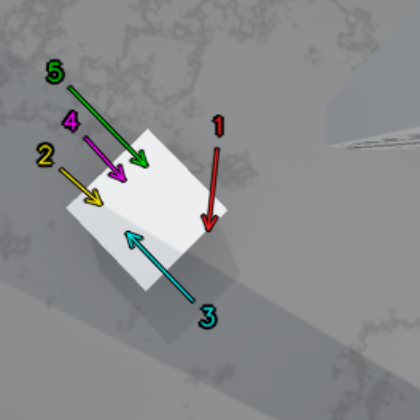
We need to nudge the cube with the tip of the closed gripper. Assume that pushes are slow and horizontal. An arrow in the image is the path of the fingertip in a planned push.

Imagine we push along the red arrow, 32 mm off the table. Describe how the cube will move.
It slides, and turns clockwise by about 30° (seen from above).
